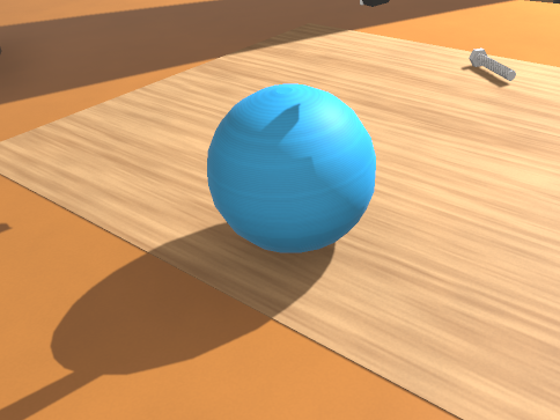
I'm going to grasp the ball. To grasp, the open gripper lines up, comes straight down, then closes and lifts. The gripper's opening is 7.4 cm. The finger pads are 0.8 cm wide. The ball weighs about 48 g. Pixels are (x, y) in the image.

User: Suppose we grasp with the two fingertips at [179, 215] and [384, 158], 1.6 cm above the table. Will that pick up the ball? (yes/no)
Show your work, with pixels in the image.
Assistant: Way in: clear.
The fingers overlap it by 3.7 cm from their tips.
Width at the pads: 5.2 cm
Once gripped, the pads press on it about 10° from head-on.
Weight: about 48 g
Center of mass: [293, 169], 0.8 cm horizontally from the middle of where it's gripped
The pads can hold that.
Answer: yes
